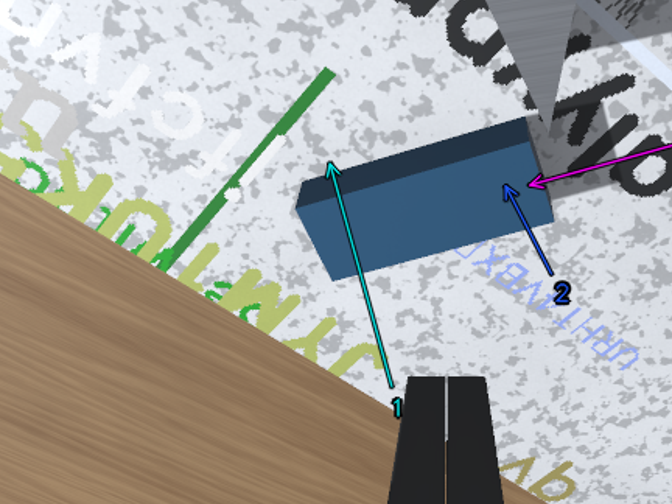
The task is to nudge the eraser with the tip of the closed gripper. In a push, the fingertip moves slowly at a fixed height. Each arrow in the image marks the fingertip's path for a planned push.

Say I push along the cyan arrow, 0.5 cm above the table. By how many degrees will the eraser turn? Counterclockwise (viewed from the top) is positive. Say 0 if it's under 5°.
-55
